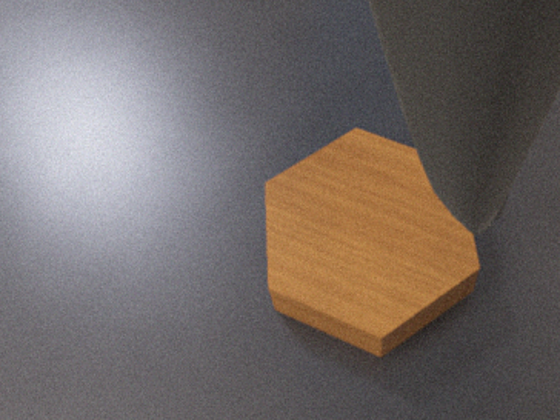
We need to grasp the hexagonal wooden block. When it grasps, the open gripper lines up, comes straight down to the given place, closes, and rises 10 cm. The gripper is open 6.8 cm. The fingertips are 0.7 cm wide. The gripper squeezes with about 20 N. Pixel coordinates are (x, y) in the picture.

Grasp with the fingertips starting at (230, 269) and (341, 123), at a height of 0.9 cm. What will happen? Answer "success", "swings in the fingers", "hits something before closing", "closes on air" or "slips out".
slips out
